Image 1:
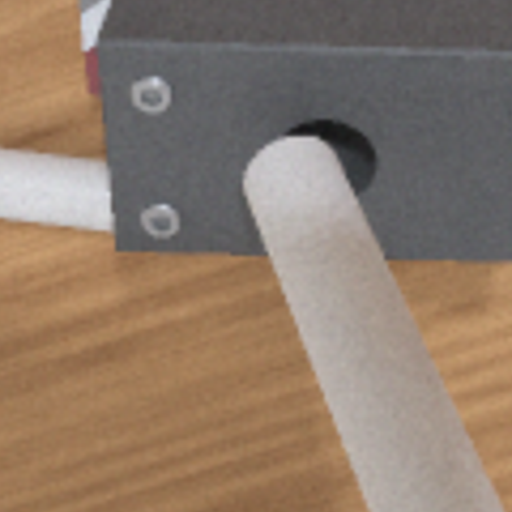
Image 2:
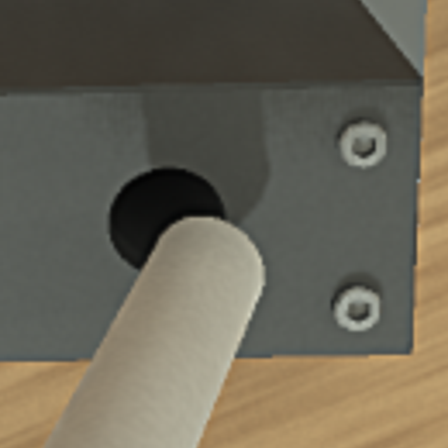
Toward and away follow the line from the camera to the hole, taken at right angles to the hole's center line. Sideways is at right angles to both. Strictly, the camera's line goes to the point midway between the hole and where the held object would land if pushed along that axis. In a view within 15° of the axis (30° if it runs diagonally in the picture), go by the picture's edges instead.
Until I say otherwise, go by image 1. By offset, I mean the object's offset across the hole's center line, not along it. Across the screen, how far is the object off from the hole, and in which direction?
3.2 mm to the left
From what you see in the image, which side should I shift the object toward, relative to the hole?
The right
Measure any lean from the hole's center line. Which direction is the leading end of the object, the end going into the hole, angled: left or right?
left
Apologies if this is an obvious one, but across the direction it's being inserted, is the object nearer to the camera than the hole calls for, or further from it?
nearer
